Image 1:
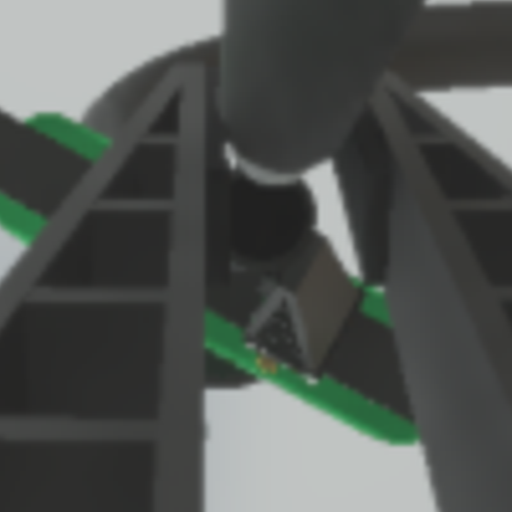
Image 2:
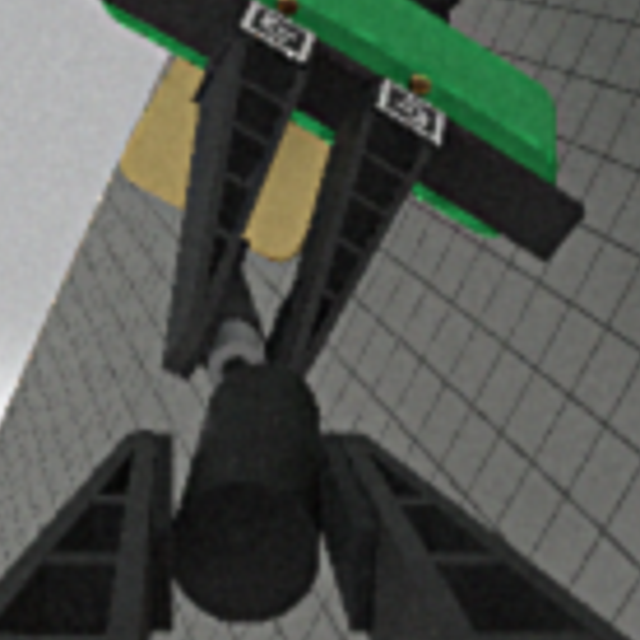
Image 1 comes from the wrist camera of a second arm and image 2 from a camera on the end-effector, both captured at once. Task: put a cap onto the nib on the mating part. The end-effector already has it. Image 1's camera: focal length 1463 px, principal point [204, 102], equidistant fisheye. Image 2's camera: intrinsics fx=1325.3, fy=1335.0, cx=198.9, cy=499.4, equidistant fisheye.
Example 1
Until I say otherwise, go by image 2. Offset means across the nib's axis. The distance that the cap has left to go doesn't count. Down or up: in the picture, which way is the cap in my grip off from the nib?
up

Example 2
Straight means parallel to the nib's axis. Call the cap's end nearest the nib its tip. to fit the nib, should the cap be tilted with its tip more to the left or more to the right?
left

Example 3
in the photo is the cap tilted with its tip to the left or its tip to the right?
right

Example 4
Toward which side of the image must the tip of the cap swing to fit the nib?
Left

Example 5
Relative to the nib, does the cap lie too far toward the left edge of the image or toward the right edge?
It lies too far toward the right edge.

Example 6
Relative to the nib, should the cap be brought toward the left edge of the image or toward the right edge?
It should be brought toward the left edge.

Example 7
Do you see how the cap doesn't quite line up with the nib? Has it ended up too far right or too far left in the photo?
It's ended up too far right.

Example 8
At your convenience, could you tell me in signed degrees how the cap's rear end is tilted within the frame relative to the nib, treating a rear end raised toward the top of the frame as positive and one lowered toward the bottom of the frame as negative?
-2.1°

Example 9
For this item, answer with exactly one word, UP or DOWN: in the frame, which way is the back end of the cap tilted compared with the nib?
DOWN

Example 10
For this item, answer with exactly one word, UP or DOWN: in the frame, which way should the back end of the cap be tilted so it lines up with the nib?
UP
